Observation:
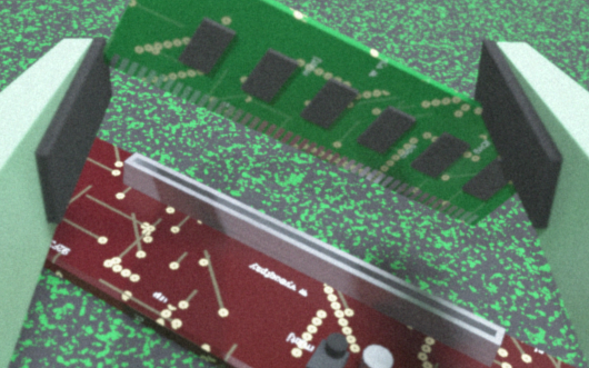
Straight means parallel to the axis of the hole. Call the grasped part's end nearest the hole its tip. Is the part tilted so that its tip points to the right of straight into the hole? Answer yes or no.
no

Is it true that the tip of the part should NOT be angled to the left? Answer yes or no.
yes

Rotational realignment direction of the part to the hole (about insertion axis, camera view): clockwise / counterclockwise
clockwise

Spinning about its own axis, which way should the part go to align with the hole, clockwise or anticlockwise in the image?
It should go clockwise.

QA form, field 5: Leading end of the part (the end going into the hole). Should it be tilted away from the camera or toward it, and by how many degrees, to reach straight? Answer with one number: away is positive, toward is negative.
-8°

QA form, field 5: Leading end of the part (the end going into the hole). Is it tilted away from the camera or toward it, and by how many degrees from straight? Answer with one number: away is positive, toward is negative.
8°

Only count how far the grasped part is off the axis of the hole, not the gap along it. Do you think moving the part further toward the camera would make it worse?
No

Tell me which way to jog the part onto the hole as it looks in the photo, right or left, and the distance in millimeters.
Right, 4 millimeters
